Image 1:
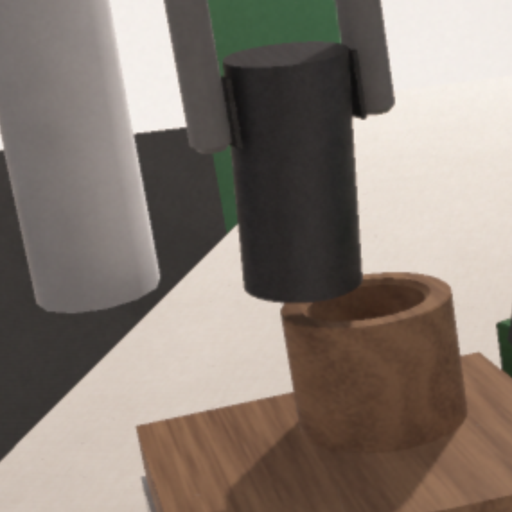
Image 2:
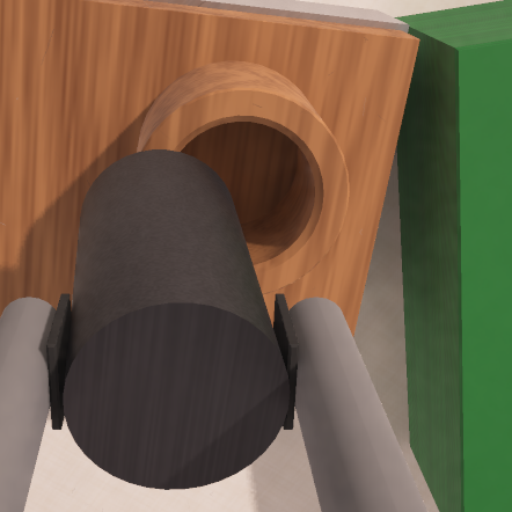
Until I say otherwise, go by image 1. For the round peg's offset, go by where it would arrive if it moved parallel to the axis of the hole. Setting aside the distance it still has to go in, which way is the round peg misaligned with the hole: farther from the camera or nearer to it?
Nearer

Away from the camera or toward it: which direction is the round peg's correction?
Away from the camera.

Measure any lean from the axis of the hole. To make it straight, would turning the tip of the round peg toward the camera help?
Yes

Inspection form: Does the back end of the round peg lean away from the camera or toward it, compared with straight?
The back end leans 3° toward the camera.

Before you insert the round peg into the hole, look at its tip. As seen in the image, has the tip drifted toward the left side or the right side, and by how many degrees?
The left side, 4 degrees

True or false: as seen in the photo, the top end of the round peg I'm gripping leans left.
False

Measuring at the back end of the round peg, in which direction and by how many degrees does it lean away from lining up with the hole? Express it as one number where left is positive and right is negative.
-4°

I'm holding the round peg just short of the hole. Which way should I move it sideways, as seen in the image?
Right.

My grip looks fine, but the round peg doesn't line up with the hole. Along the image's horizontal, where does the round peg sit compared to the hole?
To the left of it.
